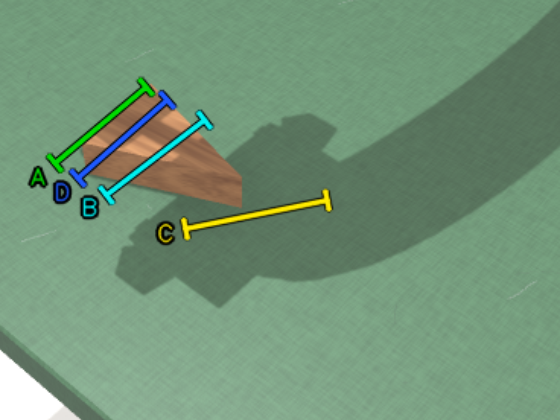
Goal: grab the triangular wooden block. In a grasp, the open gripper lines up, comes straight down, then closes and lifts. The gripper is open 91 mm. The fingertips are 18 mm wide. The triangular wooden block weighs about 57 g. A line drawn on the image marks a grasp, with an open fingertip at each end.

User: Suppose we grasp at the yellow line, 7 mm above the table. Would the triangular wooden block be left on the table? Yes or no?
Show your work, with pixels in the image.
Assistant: Open fingertips: (185, 228) and (327, 200)
Way in: clear.
Between the pads: nothing. They close 5 mm to the side of it.
Answer: Yes
